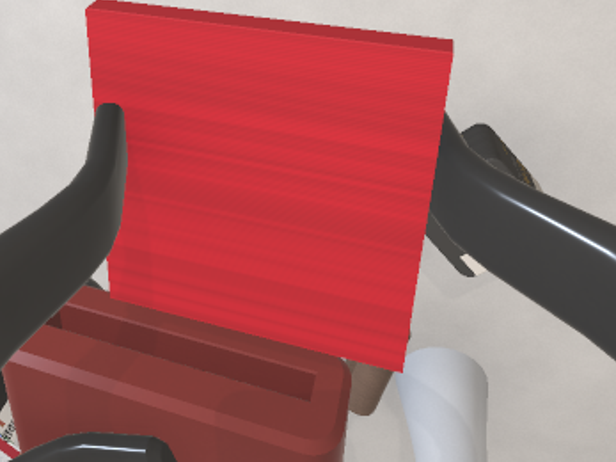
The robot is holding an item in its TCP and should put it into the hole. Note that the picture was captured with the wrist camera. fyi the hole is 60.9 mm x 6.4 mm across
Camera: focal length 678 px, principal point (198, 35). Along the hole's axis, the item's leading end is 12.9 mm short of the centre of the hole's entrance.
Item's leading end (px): (250, 324)
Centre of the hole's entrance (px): (173, 346)
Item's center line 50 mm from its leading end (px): (255, 109)
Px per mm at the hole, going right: 4.6
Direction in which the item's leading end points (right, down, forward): [0.01, 0.91, 0.41]
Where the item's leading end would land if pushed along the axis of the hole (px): (249, 367)
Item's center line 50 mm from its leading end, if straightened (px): (252, 114)

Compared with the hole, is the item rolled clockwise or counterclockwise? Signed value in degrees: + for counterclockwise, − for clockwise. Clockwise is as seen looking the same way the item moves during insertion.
1

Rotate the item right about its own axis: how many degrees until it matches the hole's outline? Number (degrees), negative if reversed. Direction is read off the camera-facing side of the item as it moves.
-1

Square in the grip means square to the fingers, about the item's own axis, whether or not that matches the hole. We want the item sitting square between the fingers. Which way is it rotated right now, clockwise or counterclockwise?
Right now it's rotated clockwise, by 20°.

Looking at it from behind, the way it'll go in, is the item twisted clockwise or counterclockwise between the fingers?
clockwise

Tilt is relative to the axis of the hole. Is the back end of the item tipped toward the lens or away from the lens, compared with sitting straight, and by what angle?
Away from the lens, 2°

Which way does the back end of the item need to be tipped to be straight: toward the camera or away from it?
The back end needs to be tipped toward the camera.

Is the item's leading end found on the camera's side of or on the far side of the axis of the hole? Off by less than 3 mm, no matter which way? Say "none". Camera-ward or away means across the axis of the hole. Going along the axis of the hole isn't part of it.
Camera's side

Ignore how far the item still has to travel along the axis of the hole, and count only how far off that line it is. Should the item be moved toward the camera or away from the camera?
away from the camera
